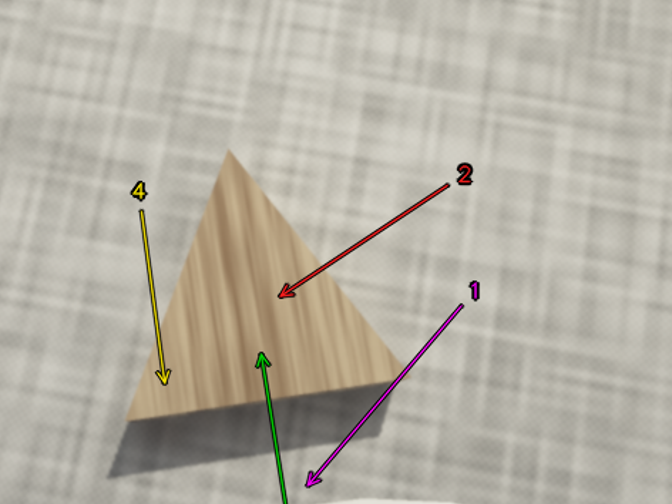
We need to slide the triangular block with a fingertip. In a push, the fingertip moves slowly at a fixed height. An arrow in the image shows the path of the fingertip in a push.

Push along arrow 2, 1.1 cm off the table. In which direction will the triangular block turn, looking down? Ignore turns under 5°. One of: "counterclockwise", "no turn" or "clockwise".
no turn
